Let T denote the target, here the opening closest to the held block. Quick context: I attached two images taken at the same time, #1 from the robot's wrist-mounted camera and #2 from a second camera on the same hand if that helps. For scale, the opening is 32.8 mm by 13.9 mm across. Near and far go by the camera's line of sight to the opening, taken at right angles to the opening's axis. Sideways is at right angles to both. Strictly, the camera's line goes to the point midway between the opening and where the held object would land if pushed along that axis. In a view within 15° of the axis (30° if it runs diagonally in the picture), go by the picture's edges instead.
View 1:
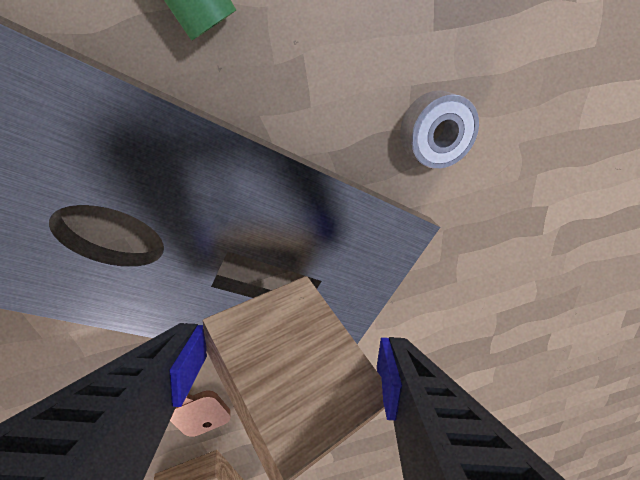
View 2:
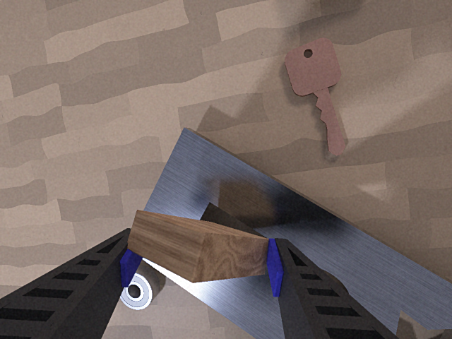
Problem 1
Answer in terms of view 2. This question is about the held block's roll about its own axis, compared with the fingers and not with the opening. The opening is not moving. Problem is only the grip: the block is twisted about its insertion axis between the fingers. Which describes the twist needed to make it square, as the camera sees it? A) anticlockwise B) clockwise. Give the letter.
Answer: A

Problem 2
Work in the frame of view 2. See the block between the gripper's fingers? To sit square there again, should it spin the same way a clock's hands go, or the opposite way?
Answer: It should spin the opposite way to a clock's hands, by 12°.

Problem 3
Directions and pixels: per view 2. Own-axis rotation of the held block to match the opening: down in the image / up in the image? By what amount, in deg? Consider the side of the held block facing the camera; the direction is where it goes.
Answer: Down, 23 degrees

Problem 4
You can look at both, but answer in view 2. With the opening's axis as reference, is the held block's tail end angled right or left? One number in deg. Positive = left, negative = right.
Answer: 30

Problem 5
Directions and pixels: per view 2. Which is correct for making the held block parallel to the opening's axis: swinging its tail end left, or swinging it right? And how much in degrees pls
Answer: Right, 30 degrees

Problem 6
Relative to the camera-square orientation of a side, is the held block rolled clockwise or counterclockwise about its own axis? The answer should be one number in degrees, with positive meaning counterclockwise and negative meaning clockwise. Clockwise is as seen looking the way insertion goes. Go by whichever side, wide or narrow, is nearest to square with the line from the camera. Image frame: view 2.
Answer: -13

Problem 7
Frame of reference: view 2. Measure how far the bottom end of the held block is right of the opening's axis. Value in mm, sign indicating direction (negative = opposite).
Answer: 5

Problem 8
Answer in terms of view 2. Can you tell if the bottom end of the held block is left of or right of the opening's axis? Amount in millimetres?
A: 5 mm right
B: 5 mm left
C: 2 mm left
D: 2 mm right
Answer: A

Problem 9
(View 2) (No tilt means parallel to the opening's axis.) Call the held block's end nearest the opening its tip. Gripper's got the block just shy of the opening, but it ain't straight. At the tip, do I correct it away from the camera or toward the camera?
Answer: Toward

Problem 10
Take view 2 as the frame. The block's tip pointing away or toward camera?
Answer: away
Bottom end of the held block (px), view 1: (256, 307)
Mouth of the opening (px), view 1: (268, 283)
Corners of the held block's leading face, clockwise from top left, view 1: (203, 318), (304, 276), (297, 299), (204, 341)
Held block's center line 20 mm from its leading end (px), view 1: (292, 366)
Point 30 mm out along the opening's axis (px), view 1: (279, 354)
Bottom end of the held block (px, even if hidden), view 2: (235, 245)
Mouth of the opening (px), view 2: (231, 231)
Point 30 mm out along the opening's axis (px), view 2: (213, 261)
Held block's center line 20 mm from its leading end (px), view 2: (205, 243)
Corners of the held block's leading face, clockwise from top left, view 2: (211, 223), (270, 240), (264, 272), (205, 249)
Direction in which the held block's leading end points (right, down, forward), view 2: [0.57, 0.27, 0.78]
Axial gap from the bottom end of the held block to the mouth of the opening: 12 mm
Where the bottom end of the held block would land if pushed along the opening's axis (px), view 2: (240, 235)
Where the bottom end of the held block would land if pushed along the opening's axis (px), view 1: (254, 282)

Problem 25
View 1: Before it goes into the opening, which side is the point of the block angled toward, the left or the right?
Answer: It's angled toward the left.

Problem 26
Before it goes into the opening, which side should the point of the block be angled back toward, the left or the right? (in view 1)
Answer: It should be angled back toward the right.
